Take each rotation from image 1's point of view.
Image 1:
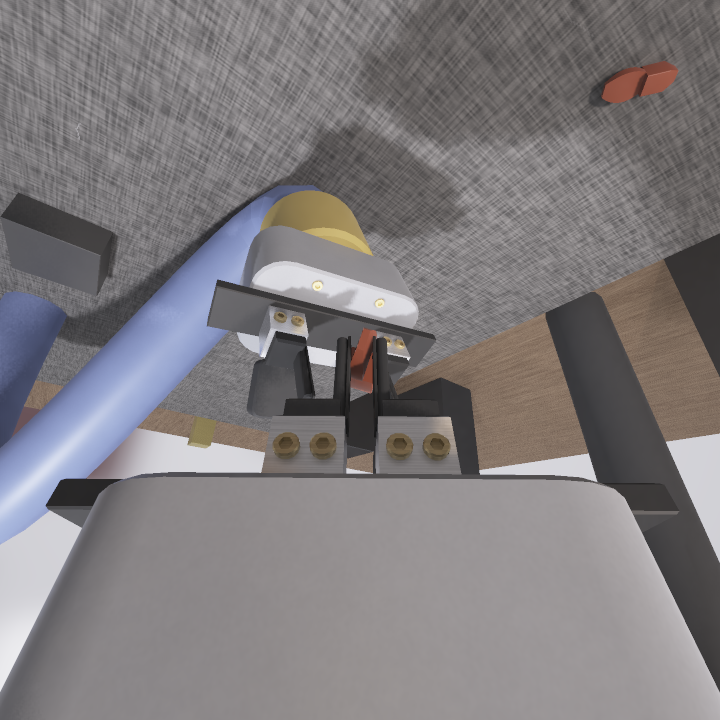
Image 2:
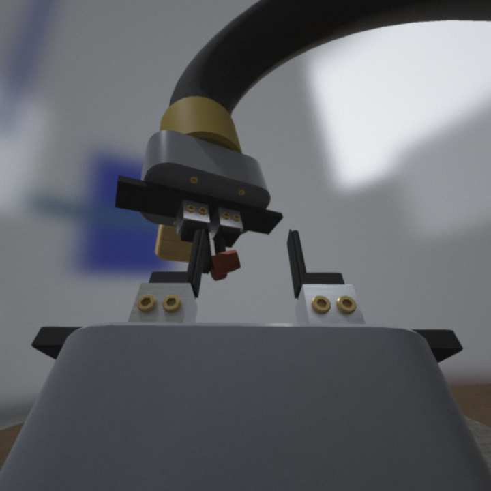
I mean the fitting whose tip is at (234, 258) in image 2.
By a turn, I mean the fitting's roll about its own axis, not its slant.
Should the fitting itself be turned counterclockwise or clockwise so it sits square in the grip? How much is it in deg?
17.2° counterclockwise

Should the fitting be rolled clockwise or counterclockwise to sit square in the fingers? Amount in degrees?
17.2° counterclockwise
